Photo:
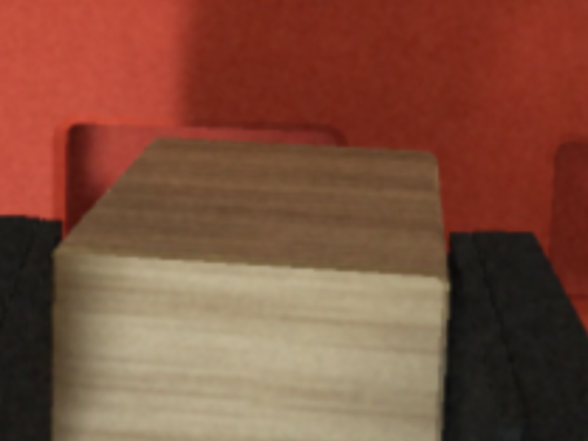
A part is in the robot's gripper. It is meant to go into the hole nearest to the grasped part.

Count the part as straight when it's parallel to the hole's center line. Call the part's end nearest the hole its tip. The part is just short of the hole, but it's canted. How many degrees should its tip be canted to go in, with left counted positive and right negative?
+4°
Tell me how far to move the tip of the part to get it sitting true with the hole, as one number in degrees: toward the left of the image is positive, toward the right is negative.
4°
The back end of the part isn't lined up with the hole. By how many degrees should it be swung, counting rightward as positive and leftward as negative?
+4°
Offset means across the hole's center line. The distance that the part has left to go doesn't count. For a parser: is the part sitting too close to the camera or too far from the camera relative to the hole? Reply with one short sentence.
It is too close to the camera.
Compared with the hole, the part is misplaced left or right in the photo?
Right
